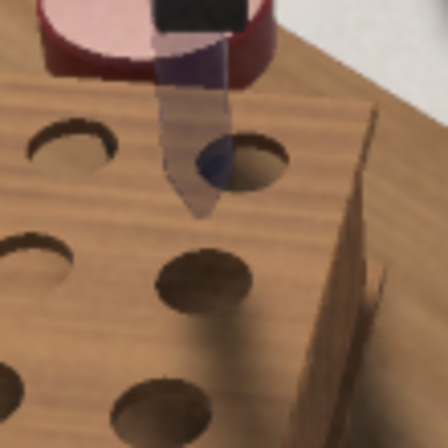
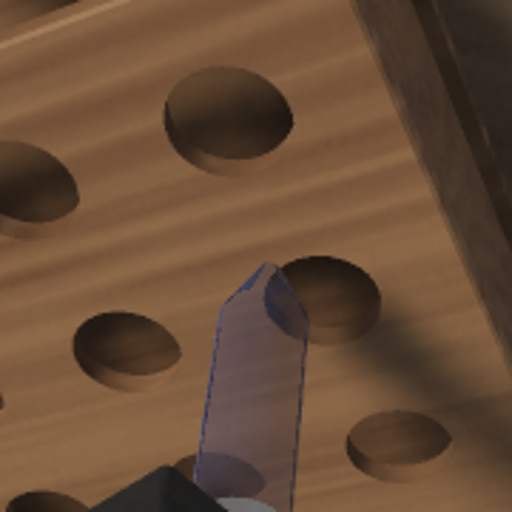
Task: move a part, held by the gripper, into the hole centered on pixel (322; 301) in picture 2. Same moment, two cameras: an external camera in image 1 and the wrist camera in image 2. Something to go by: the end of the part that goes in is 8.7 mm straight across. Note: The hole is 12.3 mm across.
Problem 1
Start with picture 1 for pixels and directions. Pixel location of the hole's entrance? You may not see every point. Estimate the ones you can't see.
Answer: [204, 281]

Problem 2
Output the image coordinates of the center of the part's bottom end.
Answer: [201, 214]

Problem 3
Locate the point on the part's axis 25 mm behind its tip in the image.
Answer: [190, 60]

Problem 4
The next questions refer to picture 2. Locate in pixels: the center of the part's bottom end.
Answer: [269, 270]

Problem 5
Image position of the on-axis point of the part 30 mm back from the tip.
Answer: [242, 498]

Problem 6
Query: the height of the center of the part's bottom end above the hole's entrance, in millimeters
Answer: 3.8 mm

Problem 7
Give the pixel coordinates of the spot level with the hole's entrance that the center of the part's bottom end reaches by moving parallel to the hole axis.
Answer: [273, 246]

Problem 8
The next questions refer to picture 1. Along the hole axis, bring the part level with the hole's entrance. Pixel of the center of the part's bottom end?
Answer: [203, 236]

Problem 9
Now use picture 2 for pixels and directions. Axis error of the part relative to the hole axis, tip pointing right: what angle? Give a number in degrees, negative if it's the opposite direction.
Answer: -1

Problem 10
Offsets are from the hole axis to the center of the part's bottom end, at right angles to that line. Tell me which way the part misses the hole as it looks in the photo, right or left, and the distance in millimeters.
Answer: Left, 5.7 millimeters

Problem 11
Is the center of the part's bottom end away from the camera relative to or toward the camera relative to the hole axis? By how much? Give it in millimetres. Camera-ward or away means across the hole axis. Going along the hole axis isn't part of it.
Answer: toward, 6.5 mm

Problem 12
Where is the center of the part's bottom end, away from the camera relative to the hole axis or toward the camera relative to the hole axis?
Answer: toward

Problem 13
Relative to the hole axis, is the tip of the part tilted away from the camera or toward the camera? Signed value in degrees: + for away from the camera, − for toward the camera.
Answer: 1

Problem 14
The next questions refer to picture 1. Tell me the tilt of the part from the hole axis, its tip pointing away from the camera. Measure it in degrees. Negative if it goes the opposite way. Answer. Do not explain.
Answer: 1
